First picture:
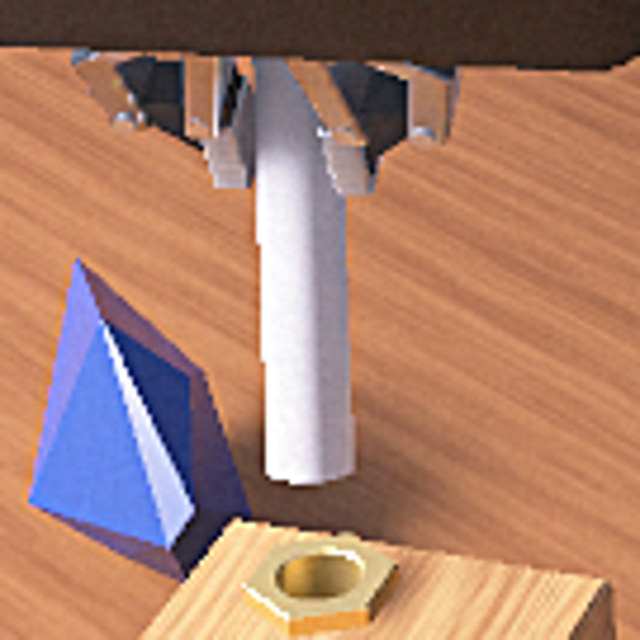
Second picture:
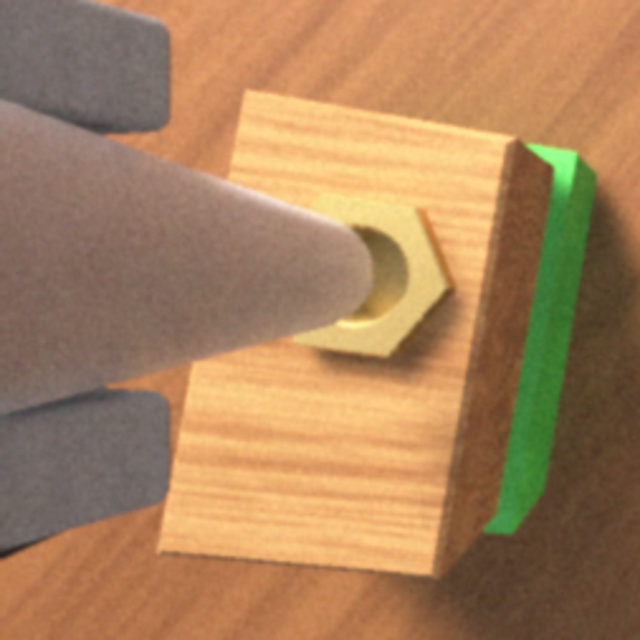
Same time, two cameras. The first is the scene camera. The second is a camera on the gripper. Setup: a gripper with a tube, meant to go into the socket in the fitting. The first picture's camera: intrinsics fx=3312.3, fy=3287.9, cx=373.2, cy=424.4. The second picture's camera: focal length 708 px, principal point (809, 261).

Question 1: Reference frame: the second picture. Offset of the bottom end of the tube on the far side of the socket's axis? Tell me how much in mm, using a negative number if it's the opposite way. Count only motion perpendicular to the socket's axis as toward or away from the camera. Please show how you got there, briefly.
The second picture: tip at (307, 272), socket at (355, 275)
The first picture: tip at (311, 469), socket at (320, 574)
Let g be the gap along the axis, d the offset away from the second picture's camera, and s the offset downward in the second picture
s ≈ -0.4 mm
In the second picture it looks 6.1 mm out along the axis: 0.41 g + 0.91 d = 6.1
In the first picture it looks 21.3 mm out along the axis: 0.83 g - 0.53 d - 0.19 s = 21.3
Solving: g = 23.2 mm, d = -3.7 mm
Answer: -3.7

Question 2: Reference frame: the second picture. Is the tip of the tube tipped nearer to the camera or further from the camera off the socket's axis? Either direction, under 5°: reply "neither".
further
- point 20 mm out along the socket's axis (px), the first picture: (310, 493)
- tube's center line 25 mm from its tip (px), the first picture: (306, 350)
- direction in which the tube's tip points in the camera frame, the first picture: [0.03, 0.96, 0.29]
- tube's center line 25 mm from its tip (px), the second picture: (254, 270)
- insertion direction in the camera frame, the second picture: [-0.15, 0.02, 0.99]
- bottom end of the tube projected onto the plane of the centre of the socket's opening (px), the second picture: (378, 273)
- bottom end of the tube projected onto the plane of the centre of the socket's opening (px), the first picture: (322, 563)
